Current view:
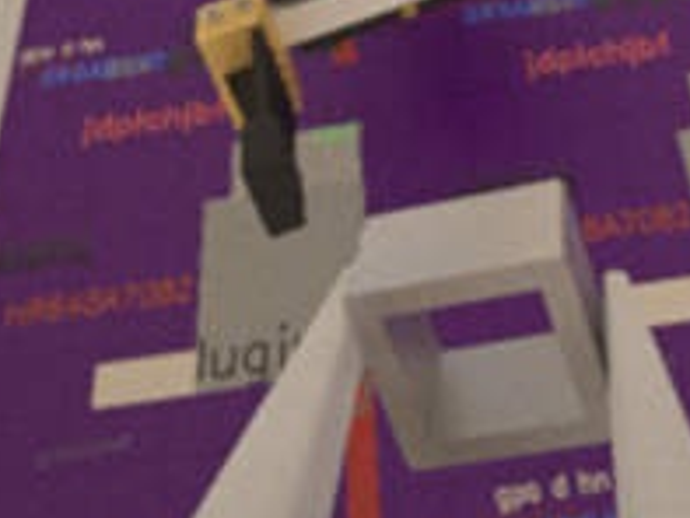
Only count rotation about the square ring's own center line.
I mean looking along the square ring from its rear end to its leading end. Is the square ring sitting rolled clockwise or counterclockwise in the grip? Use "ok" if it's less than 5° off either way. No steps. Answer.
counterclockwise
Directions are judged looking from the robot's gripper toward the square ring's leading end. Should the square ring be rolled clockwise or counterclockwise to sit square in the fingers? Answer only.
clockwise
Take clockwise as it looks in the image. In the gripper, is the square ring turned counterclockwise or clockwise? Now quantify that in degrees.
14° counterclockwise
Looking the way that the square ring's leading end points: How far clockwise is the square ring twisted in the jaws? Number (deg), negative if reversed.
-14
